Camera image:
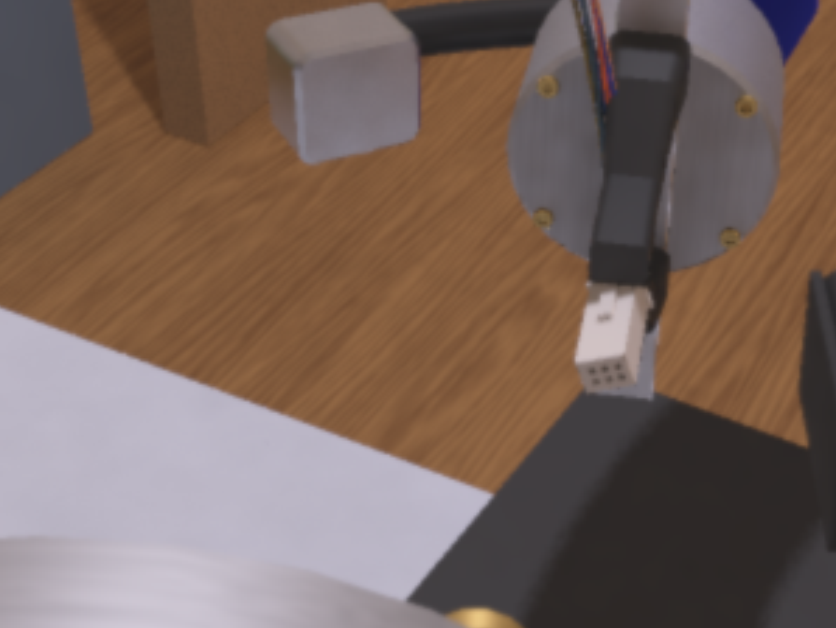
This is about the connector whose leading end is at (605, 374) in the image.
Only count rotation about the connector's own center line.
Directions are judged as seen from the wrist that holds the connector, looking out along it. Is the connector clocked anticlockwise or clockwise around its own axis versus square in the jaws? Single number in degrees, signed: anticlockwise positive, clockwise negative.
-20

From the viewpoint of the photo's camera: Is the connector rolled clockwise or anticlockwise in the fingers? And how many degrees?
Anticlockwise, 20°

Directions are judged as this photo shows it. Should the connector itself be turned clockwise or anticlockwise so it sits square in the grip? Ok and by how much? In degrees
Clockwise, 20°

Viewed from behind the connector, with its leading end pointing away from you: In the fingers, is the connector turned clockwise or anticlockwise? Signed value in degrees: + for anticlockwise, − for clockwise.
-20
